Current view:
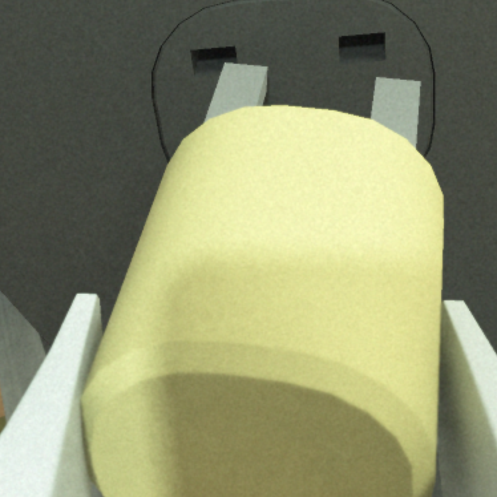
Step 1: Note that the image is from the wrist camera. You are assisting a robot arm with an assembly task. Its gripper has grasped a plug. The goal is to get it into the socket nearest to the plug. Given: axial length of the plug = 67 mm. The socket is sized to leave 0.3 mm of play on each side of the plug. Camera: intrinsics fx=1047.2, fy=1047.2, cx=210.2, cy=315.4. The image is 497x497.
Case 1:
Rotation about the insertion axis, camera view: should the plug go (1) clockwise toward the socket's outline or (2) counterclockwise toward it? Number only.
2
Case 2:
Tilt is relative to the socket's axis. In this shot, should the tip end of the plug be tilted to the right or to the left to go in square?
It should be tilted to the left.
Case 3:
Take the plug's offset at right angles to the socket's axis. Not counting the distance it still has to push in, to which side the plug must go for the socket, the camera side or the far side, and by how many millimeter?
To the camera side, 1.7 mm.
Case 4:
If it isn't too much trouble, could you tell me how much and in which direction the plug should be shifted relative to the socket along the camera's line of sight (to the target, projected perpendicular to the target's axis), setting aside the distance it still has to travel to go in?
1.7 mm toward the camera
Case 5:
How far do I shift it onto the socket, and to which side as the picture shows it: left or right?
3.6 mm to the left
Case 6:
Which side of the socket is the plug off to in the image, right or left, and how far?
Right, 3.6 mm
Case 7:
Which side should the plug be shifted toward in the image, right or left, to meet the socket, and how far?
Left, 3.6 mm
